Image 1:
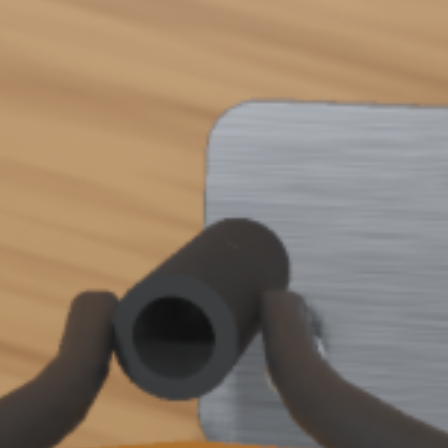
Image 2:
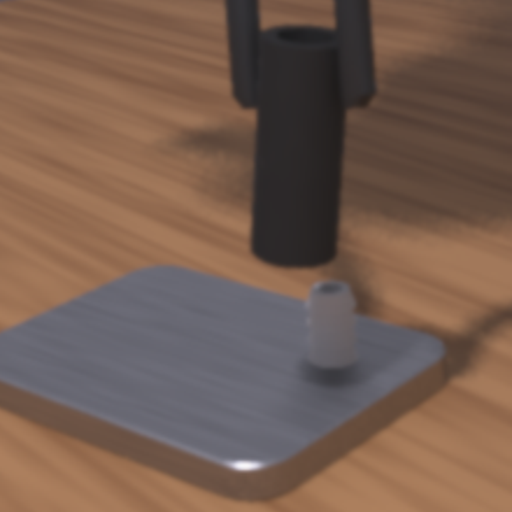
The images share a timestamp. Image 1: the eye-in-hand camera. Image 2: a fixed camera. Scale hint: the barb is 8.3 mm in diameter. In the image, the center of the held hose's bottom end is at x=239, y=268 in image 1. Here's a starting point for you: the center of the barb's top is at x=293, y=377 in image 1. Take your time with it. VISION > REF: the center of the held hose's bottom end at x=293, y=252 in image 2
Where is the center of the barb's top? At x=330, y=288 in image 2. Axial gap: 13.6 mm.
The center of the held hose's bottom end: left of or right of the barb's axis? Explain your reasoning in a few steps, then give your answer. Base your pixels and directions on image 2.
Leading end at x=293, y=252, barb at x=330, y=288
Gap along the axis ≈ 13.6 mm
Pushed straight on, it lands at x=297, y=334
Its miss has a component of 34.5 px left
Scale that way ≈ 6.23 px/mm
Offset = 34.5 / 6.23 = 5.5 mm
Answer: Left
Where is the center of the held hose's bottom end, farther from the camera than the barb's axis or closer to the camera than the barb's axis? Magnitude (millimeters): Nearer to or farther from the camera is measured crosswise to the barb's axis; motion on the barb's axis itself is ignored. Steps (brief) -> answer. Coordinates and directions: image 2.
Image 2: leading end at x=293, y=252, barb at x=330, y=288
Image 1: leading end at x=239, y=268, barb at x=293, y=377
Let g be the gap along the axis, d the offset away from image 2's camera, and s the offset to the right in image 2
s ≈ -5.5 mm
In image 2 it looks 5.7 mm out along the axis: 0.92 g + 0.38 d = 5.7
In image 1 it looks -9.4 mm across the axis (right is positive): 0.74 d - 0.68 s = -9.4
Solving: g = 13.5 mm, d = -17.8 mm
Answer: 17.8 mm closer
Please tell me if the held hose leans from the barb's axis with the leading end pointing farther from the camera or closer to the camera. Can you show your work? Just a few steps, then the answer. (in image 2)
Leading end at x=293, y=252
30 mm back along its center line: x=304, y=64
If it were straight, that would be at x=283, y=62
The difference has a component of 1.8 px closer to the camera
At about 1.65 px/mm, that's 1.8 / 1.65 = 1.1 mm
Its tail end leans asin(1.1 / 30) = 2° that way, so its leading end points farther from the camera
Answer: Farther
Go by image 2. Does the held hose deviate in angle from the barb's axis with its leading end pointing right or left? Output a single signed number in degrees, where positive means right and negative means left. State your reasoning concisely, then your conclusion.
Leading end at x=293, y=252
30 mm back along its center line: x=304, y=64
If it were straight, that would be at x=283, y=62
The difference has a component of 21.0 px right
At about 6.78 px/mm, that's 21.0 / 6.78 = 3.1 mm
Its tail end leans asin(3.1 / 30) = 6° that way, so its leading end points left
Answer: -6
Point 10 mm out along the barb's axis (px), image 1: x=289, y=397
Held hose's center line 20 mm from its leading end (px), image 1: x=204, y=305
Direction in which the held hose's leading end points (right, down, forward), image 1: [0.23, -0.15, 0.96]
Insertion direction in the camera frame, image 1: [0.13, -0.11, 0.98]
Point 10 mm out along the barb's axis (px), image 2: x=327, y=231
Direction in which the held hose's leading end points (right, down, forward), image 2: [-0.04, 0.95, 0.29]
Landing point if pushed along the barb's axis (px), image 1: x=248, y=251
